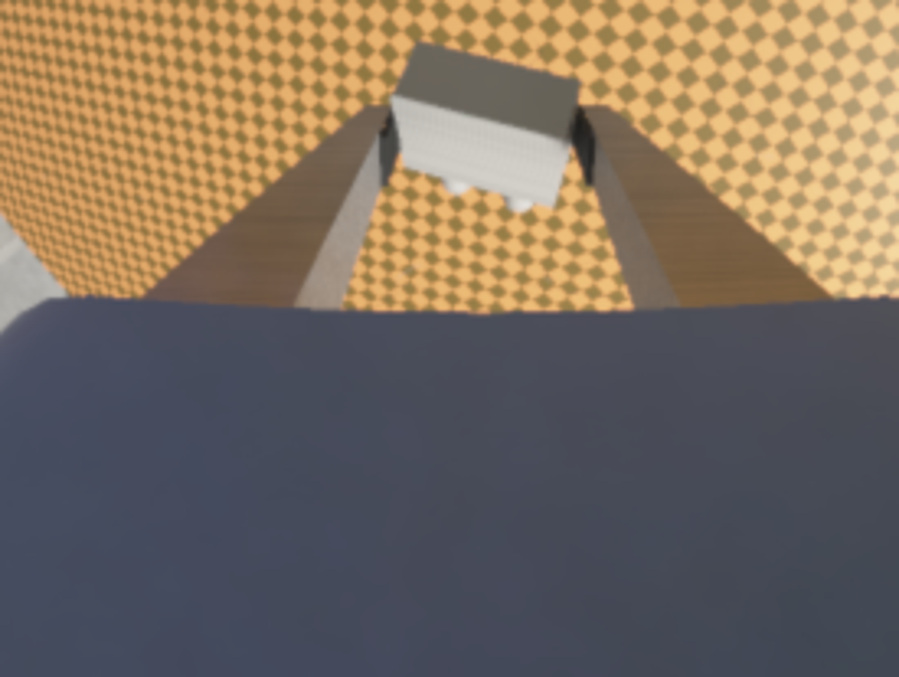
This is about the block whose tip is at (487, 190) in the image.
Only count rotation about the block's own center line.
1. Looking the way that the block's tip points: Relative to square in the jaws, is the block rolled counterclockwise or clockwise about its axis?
clockwise

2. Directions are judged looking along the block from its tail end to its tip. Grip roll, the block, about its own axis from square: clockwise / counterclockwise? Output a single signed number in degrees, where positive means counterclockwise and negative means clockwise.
-18

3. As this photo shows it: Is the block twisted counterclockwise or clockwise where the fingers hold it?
clockwise
